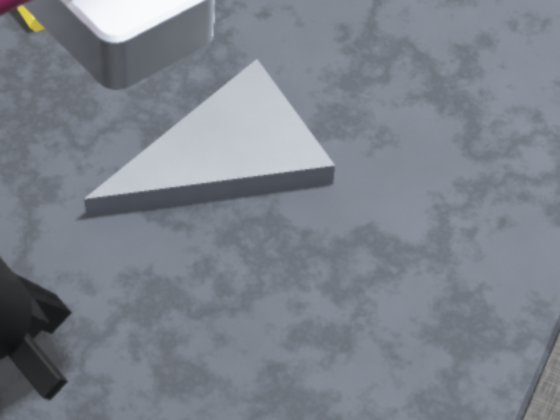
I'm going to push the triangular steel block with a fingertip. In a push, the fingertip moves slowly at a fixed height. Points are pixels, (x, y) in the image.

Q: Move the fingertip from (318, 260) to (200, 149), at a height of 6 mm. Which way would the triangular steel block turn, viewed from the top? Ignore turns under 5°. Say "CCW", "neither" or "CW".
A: CW
